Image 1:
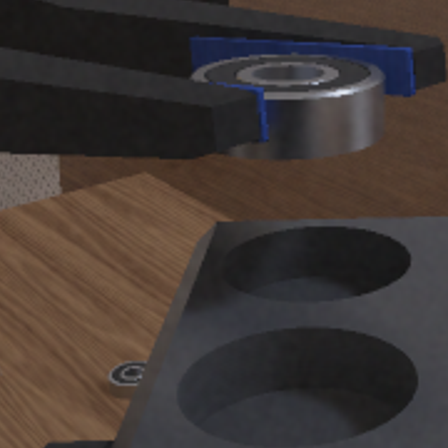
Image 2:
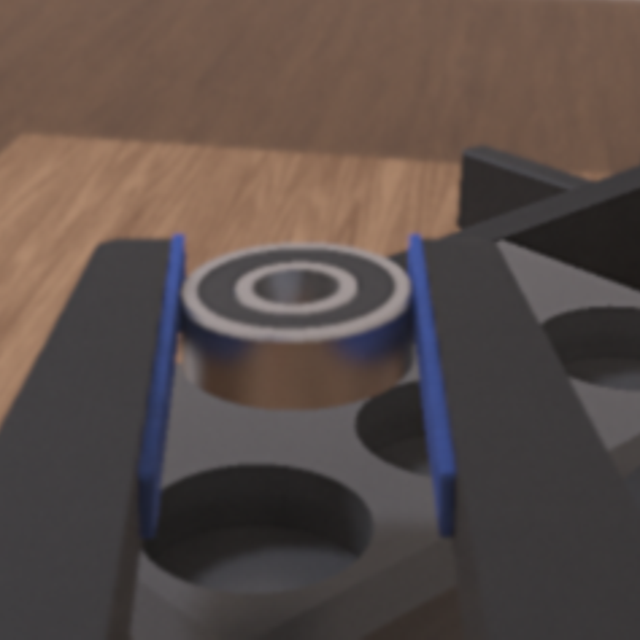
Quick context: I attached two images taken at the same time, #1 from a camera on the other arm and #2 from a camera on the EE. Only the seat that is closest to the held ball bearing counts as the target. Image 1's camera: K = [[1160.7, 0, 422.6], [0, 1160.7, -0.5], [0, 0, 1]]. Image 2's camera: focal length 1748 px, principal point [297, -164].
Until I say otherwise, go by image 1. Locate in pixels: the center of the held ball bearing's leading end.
[288, 131]
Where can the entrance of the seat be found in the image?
[316, 261]
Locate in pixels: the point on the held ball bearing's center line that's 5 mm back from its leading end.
[288, 82]
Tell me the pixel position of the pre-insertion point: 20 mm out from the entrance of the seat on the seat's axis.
[310, 71]
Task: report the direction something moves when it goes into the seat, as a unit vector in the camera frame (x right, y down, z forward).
[0.01, 0.98, 0.18]
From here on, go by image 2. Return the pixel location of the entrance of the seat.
[254, 524]
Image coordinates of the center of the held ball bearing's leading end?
[298, 355]
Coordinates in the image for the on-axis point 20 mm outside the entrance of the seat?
[254, 294]
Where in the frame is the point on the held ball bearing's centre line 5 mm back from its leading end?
[296, 297]
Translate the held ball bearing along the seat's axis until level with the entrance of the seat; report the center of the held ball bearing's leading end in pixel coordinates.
[298, 522]
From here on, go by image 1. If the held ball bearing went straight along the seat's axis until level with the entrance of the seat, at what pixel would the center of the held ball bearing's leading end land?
[293, 272]
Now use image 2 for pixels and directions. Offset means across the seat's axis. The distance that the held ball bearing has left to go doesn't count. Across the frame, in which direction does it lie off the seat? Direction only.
right
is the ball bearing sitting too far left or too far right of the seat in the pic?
too far right
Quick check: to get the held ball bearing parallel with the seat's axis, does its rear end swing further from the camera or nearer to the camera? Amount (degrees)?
0°
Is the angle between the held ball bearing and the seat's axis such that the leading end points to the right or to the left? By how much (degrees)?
Right, 2°
